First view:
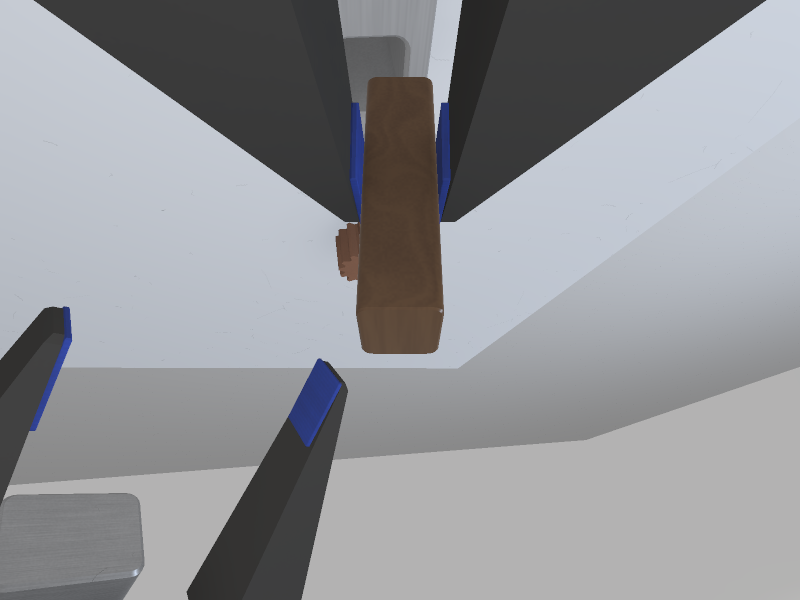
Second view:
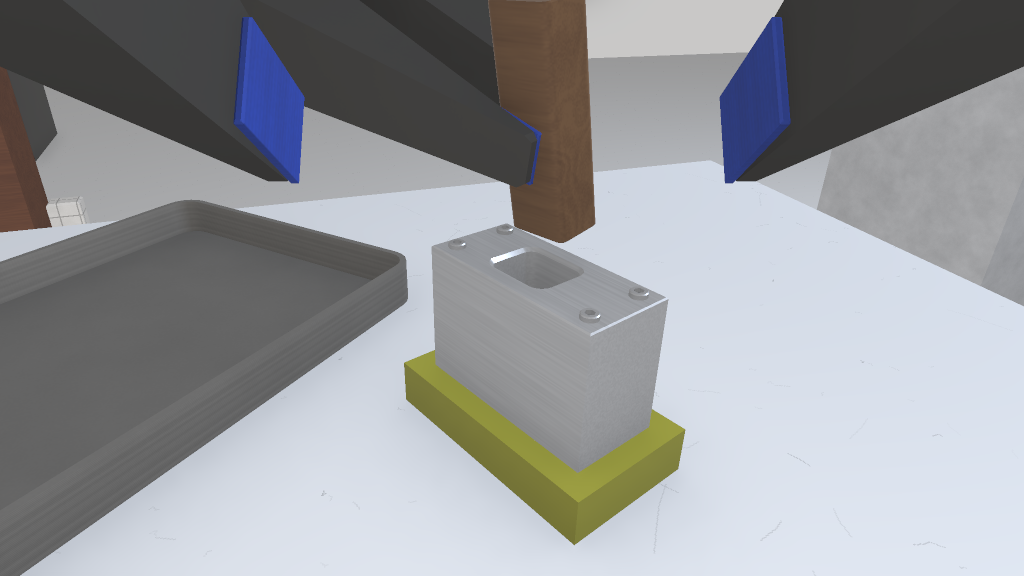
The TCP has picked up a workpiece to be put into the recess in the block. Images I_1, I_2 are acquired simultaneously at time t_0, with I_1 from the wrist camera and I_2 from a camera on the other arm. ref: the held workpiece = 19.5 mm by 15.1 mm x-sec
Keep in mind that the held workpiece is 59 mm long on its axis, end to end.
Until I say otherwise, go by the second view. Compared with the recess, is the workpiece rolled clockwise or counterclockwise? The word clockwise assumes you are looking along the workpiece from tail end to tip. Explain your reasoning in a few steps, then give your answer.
Across its tip, its midline runs from (529, 216) to (581, 234)
Matched to the recess, that would run from (530, 215) to (579, 235)
So it's rolled about 3° counterclockwise
=> Counterclockwise

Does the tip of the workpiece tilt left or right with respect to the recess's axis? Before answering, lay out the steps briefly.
Tip at (554, 225)
50 mm back along its center line: (539, 37)
If it were straight, that would be at (565, 33)
The difference has a component of 26.0 px left
At about 4.16 px/mm, that's 26.0 / 4.16 = 6.2 mm
Its tail end leans asin(6.2 / 50) = 7° that way, so its tip points right
=> Right

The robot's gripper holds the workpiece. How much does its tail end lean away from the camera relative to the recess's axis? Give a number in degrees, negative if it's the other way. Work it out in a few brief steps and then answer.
If it were straight, the workpiece would be seen about 68° from end-on
It's seen about 63° from end-on
Its tail end leans 68 - 63 = 5° closer to the camera, so its tip points farther from the camera
=> -5

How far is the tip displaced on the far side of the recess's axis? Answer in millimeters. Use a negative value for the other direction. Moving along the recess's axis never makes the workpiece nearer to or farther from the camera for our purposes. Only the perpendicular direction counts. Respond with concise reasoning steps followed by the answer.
The second view: tip at (554, 225), recess at (536, 266)
The first view: tip at (400, 111), recess at (370, 80)
Let g be the gap along the axis, d the offset away from the second view's camera, and s the offset to the right in the second view
s ≈ 4.5 mm
In the second view it looks 11.7 mm out along the axis: 0.9 g + 0.43 d - 0.01 s = 11.7
In the first view it looks 5.8 mm across the axis (right is positive): 0.8 d + 0.6 s = 5.8
Solving: g = 11.2 mm, d = 3.9 mm
=> +3.9
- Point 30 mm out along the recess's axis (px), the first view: (386, 171)
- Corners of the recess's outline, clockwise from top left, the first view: (333, 41), (407, 38), (401, 112), (338, 115)
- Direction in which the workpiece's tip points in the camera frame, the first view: [0.00, -0.87, 0.49]
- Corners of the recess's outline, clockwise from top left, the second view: (488, 261), (532, 246), (584, 271), (540, 289)
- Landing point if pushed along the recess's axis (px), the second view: (552, 261)
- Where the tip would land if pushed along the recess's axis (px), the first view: (393, 80)
